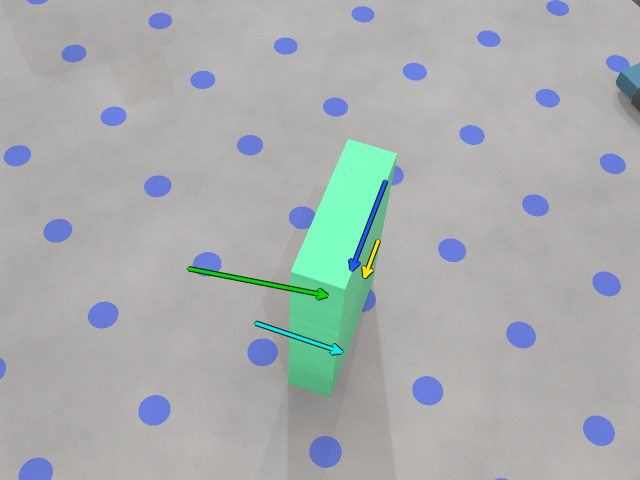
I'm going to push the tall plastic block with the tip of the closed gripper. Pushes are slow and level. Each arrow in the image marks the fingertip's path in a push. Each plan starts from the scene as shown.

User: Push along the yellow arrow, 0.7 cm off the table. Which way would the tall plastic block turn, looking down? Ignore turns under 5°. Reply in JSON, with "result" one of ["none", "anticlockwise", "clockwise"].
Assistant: {"result": "none"}

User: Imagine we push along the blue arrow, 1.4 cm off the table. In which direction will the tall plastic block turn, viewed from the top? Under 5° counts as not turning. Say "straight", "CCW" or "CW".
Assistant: straight

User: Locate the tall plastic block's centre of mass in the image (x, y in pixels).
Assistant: (338, 277)
